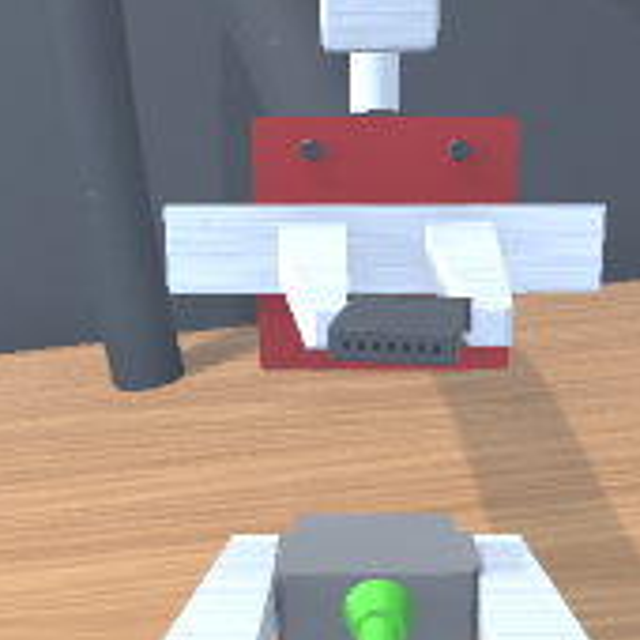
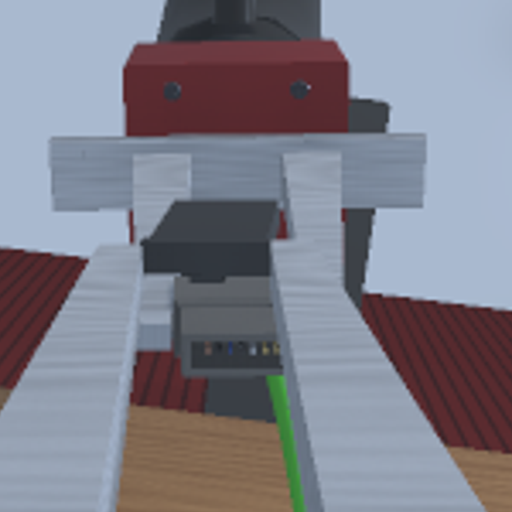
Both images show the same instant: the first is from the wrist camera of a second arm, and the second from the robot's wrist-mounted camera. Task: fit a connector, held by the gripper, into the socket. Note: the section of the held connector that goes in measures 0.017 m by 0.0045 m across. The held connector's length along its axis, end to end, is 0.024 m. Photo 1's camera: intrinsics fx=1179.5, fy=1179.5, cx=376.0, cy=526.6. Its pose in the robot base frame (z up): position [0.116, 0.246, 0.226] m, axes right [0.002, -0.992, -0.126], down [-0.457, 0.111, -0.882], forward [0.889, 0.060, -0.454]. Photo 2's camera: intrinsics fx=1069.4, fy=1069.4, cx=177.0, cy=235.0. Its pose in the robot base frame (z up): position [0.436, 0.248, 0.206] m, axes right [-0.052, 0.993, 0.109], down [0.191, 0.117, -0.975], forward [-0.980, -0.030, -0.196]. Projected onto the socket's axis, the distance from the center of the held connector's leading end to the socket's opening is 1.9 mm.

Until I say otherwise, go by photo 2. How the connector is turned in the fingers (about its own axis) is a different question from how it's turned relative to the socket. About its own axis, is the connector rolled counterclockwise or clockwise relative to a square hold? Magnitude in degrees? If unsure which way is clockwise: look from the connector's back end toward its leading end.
1° counterclockwise
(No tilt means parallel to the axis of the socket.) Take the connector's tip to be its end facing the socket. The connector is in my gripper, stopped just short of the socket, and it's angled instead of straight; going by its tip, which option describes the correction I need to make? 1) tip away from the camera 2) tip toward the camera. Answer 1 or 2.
2
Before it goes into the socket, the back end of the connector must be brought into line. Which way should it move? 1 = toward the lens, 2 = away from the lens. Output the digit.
2
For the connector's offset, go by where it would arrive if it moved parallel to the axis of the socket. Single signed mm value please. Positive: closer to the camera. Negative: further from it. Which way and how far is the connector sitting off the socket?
26.7
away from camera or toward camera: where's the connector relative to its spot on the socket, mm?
toward camera, 26.7 mm
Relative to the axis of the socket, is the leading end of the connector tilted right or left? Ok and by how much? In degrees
8° right
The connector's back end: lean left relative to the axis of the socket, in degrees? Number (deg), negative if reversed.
8
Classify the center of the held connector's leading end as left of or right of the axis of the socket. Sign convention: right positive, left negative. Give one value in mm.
-0.6
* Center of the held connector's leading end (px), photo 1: (391, 347)
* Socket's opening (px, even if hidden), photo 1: (373, 542)
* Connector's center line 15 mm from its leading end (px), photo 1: (403, 324)
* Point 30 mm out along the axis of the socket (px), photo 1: (368, 480)
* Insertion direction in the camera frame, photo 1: [0.03, 0.32, -0.95]
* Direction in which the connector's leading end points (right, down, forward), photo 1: [-0.12, 0.36, -0.93]
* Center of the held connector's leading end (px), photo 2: (227, 212)
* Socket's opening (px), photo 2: (242, 354)
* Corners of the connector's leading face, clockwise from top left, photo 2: (175, 198), (279, 199), (279, 225), (176, 224)
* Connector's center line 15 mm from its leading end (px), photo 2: (214, 239)
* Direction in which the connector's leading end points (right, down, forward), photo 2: [0.17, -0.29, 0.94]
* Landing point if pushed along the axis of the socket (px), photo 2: (226, 208)
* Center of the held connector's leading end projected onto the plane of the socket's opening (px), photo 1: (391, 349)
